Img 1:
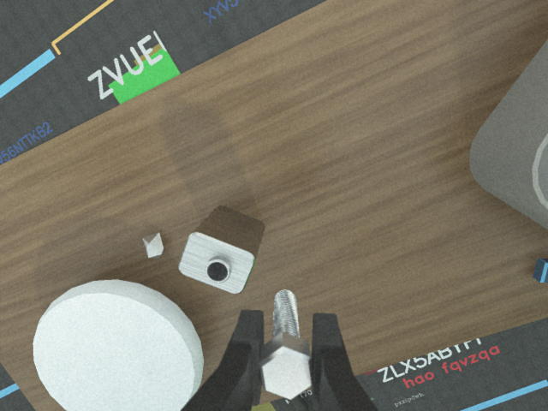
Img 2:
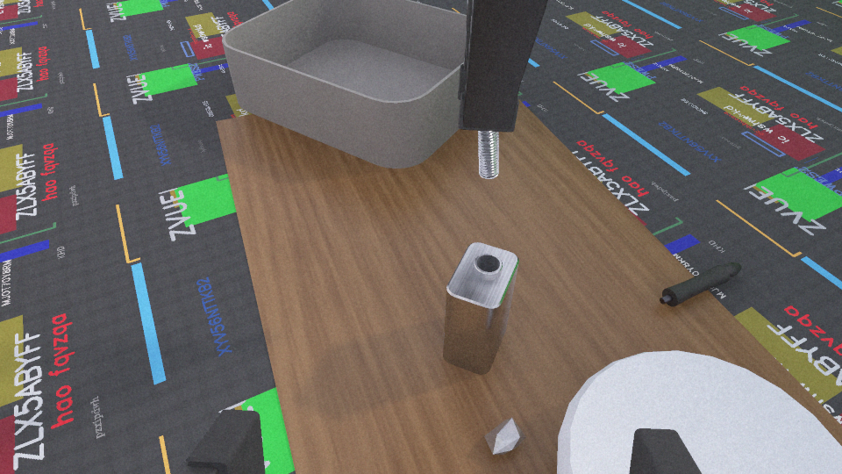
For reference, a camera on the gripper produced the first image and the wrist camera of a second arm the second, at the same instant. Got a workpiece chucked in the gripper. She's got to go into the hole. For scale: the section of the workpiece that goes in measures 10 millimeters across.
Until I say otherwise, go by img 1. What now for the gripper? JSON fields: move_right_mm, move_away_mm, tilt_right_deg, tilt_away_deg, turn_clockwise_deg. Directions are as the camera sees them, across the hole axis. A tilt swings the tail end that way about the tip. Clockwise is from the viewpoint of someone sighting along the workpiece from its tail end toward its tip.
{"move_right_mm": -36.0, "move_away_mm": 10.7, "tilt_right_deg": -1, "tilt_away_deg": 6, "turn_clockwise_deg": 0}
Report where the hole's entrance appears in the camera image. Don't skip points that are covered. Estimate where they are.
(217,271)
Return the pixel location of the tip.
(285,299)
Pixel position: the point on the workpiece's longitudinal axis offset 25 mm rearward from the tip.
(285,329)
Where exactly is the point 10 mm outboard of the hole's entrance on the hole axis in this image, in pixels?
(212,280)
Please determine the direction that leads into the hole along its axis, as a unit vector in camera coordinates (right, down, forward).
[0.06, -0.25, 0.97]
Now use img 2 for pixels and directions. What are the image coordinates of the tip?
(488,174)
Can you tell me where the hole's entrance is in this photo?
(488,263)
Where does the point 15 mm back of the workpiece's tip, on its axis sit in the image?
(488,148)
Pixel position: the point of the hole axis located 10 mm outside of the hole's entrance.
(490,249)
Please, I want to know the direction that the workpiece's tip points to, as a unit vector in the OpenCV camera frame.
[0.09, 0.74, 0.67]
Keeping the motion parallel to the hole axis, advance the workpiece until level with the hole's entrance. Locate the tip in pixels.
(484,212)
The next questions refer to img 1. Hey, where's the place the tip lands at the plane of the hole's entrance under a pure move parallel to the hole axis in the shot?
(286,273)
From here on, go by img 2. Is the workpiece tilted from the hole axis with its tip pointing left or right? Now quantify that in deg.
6 degrees right
